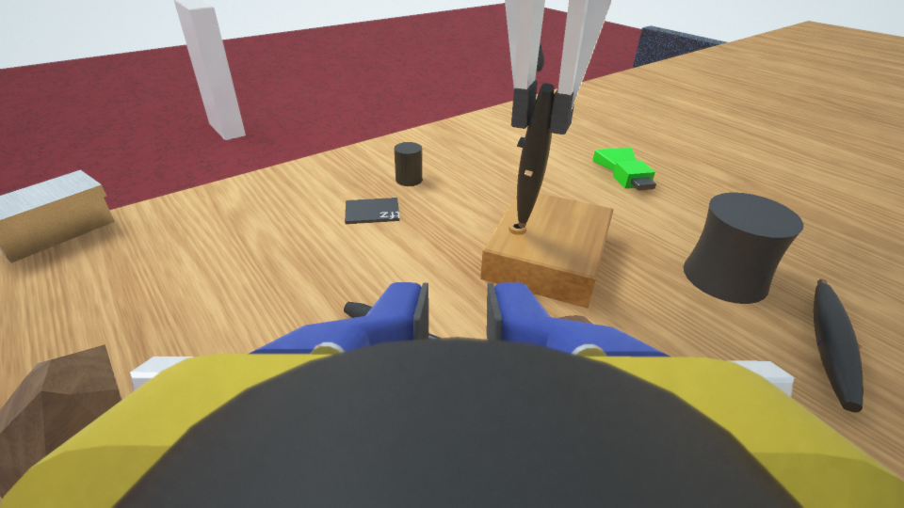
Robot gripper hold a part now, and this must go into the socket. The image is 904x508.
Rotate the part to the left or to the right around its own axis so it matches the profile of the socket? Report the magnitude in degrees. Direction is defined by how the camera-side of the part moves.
Can't tell exactly from this view: somewhere between 7.0° left and 44.0° right. A closer look or another angle would help.
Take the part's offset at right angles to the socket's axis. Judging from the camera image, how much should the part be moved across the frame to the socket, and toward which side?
2.0 mm toward the left
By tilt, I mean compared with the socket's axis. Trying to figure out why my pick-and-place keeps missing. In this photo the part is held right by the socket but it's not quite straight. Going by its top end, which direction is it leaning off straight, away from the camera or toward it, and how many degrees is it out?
Toward the camera, 16.6°
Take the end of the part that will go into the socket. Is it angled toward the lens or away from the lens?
Away from the lens
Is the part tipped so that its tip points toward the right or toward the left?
Its tip points toward the left.
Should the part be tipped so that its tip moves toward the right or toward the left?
Its tip should move toward the right.
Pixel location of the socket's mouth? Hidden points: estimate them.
(518, 226)
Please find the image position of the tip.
(522, 226)
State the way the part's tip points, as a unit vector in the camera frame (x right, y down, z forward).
[0.01, 0.60, 0.80]
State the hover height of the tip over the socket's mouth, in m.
0.0013
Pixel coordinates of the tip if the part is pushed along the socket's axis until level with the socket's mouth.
(521, 228)
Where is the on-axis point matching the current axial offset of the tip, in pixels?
(518, 224)
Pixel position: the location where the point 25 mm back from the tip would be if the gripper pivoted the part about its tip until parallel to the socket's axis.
(527, 182)
